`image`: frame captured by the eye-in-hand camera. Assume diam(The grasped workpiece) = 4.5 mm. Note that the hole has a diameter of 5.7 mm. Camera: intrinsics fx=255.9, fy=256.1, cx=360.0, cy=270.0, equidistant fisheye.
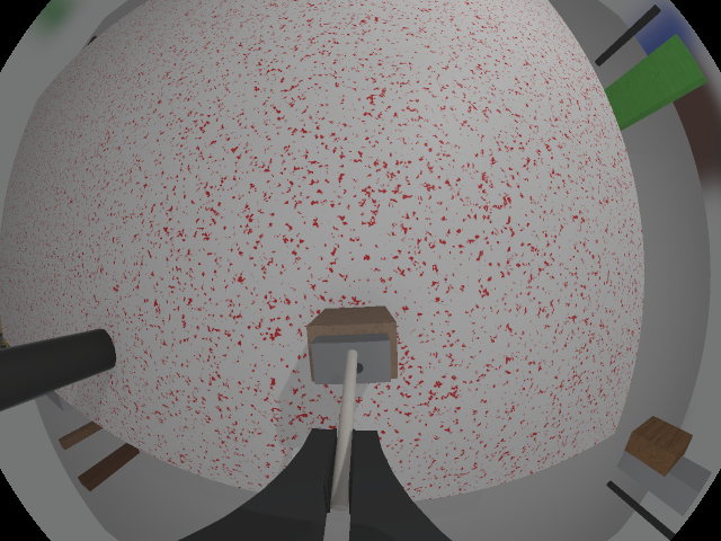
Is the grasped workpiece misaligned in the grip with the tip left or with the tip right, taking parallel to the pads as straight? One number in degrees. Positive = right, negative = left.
1
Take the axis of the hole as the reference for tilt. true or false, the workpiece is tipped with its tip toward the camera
true
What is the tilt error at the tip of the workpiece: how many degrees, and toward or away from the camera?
20° toward the camera
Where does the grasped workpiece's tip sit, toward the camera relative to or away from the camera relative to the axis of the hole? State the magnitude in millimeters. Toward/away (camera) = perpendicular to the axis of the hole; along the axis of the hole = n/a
11 mm toward
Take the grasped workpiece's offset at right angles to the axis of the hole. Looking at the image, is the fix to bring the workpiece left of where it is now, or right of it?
The fix is to bring it right.
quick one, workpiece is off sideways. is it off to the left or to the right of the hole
to the left
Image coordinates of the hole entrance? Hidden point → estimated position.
(357, 368)
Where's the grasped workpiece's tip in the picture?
(352, 353)
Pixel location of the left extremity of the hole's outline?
(351, 367)
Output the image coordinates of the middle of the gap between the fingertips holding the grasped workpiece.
(344, 442)
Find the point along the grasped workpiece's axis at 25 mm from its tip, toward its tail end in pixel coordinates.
(348, 396)
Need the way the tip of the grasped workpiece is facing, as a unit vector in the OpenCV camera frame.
[0.02, -0.33, 0.94]
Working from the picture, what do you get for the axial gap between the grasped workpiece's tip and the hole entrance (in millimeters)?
12
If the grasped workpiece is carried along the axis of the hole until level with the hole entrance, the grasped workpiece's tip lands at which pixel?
(353, 345)
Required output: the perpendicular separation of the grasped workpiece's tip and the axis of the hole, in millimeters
12
